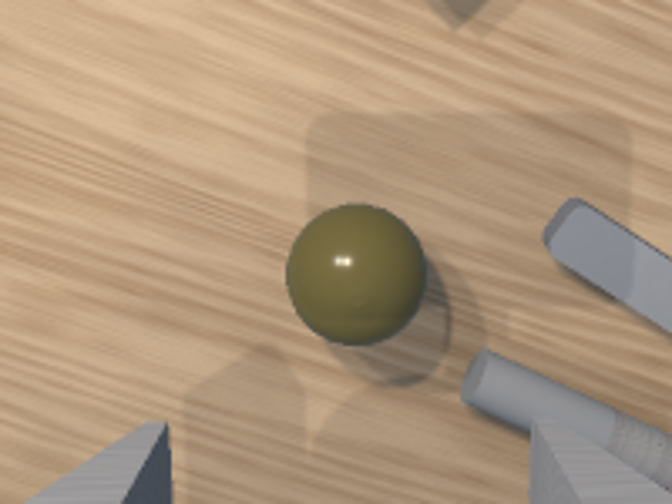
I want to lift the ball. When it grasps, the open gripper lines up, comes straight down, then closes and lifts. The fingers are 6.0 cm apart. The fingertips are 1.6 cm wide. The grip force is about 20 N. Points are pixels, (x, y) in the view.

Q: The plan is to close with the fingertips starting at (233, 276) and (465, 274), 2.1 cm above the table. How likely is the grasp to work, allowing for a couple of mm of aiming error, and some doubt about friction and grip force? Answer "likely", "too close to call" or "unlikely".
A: likely
